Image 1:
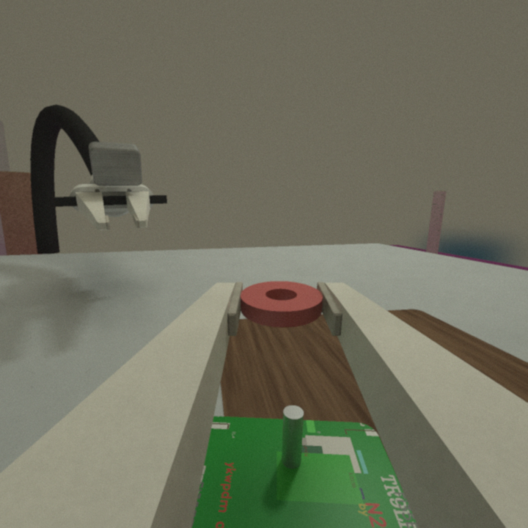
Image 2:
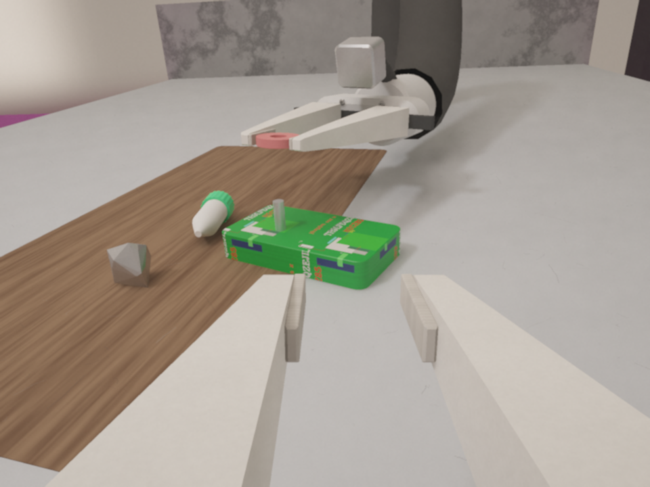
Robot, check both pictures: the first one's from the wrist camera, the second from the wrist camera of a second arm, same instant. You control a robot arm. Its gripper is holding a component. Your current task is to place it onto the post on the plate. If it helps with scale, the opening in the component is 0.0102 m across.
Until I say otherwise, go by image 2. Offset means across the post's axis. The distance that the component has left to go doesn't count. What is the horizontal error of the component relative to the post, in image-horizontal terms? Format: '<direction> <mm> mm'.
right 3.5 mm
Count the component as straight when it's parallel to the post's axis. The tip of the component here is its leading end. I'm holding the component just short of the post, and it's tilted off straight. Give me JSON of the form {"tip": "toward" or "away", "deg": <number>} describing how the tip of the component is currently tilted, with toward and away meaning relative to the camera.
{"tip": "toward", "deg": 3}
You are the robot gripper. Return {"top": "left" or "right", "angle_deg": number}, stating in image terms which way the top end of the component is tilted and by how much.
{"top": "right", "angle_deg": 3}
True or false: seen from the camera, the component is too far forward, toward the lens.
True
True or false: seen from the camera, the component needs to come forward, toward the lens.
False
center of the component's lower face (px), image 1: [280, 309]
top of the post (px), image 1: [293, 412]
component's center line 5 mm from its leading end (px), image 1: [281, 294]
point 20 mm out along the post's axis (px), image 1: [295, 358]
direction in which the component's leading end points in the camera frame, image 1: [0.00, 0.96, 0.27]
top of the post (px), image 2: [278, 201]
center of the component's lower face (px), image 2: [278, 144]
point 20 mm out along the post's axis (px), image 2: [275, 170]
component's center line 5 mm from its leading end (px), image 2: [278, 136]
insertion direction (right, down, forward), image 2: [0.05, 0.91, 0.42]
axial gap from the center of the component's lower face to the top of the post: 36.7 mm
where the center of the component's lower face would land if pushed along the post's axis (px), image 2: [283, 202]
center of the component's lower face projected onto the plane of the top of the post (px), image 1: [277, 408]
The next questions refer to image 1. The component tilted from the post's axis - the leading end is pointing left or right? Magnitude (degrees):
right, 1 degree
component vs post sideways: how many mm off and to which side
5.5 mm, left
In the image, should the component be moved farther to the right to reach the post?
Yes
